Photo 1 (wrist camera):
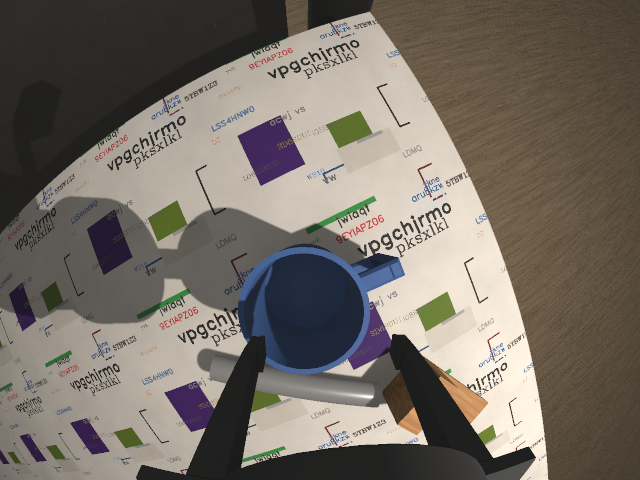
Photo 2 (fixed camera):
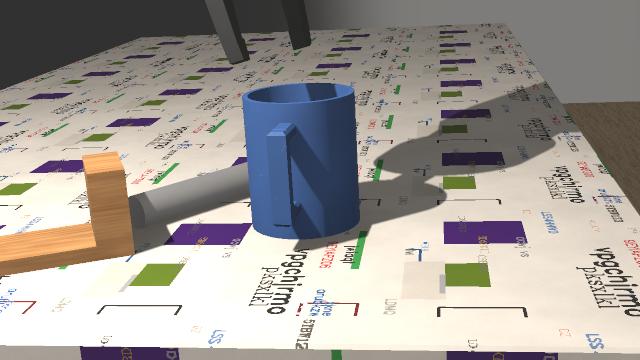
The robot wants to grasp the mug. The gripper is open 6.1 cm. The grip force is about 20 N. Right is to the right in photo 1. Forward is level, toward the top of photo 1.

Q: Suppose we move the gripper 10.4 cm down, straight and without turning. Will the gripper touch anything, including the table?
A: Yes.

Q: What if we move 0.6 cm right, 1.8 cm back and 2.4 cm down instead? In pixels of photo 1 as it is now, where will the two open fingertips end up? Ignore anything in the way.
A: [283, 360] and [388, 357]

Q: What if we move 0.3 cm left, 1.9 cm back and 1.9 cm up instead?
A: [256, 397] and [392, 395]

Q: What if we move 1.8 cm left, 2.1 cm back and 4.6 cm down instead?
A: [249, 350] and [343, 351]

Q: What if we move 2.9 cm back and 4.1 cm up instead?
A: [257, 446] and [410, 440]
